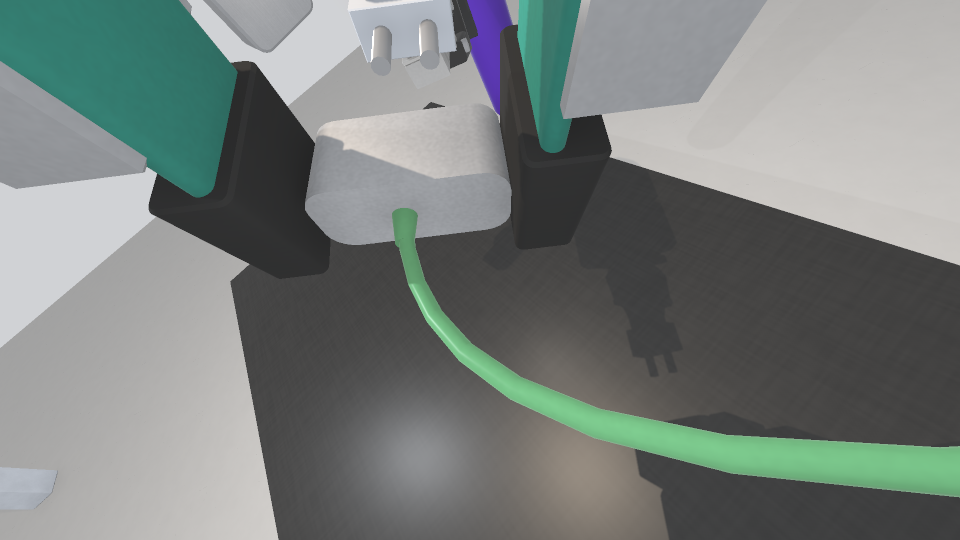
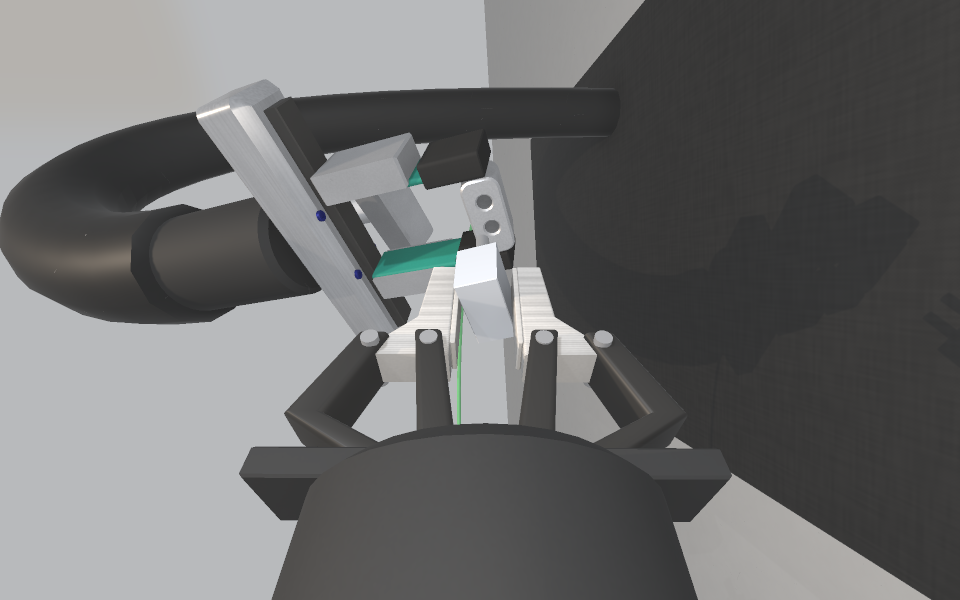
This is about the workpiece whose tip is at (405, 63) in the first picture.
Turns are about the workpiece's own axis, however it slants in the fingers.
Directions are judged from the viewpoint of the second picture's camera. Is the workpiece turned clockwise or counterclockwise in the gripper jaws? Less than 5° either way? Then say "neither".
counterclockwise

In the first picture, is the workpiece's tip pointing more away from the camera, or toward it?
toward

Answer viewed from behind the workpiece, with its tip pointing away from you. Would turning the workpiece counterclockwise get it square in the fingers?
no

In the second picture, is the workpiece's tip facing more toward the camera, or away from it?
away
